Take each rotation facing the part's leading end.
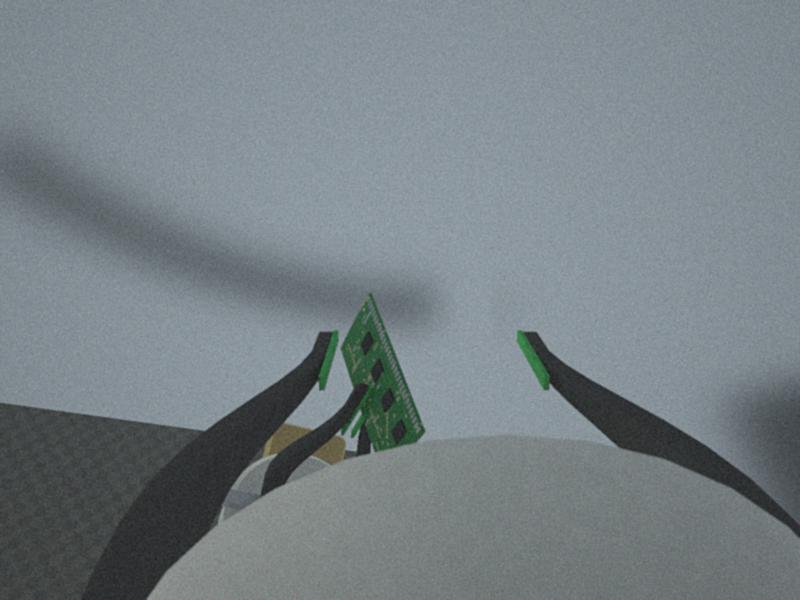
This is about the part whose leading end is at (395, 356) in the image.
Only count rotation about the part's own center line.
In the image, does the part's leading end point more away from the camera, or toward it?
Toward
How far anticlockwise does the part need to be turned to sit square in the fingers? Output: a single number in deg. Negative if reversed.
-23
